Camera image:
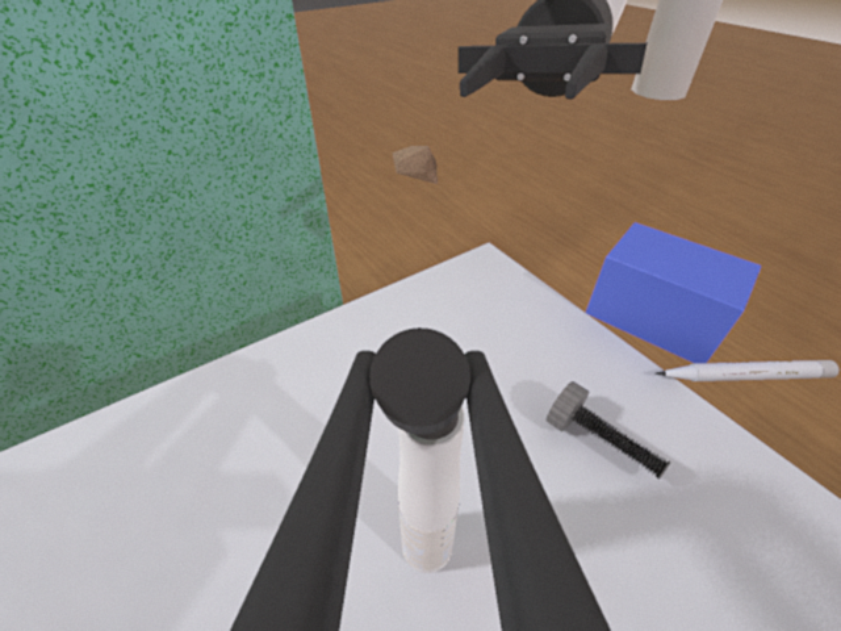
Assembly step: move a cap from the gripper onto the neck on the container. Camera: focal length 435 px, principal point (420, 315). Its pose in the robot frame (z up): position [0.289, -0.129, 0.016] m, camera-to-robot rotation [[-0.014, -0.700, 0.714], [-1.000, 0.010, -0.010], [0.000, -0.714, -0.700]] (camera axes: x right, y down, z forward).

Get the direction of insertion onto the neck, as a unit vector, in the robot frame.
[0.00, 0.00, -1.00]
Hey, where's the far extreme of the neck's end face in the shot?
(431, 387)
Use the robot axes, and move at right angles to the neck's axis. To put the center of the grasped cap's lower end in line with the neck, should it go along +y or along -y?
-y
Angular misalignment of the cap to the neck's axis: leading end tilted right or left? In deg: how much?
0°
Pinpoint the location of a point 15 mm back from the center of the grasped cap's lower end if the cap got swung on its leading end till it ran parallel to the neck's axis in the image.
(420, 350)
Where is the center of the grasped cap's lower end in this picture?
(420, 390)
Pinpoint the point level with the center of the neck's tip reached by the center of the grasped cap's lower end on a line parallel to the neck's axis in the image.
(420, 407)
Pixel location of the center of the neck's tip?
(431, 415)
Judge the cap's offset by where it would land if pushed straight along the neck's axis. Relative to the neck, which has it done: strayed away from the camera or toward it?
away
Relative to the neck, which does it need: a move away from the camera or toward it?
toward
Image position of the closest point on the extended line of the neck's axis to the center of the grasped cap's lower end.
(431, 397)
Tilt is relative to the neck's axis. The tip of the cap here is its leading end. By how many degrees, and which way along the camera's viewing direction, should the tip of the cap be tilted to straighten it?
25° toward the camera
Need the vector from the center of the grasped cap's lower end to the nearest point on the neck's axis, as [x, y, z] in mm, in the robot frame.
[-2.3, -2.7, 0.0]
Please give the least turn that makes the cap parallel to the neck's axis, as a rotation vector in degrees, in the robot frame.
[1, 25, 0]
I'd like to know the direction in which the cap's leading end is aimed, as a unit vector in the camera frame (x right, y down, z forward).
[0.01, 0.36, 0.93]
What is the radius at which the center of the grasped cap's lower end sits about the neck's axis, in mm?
4 mm
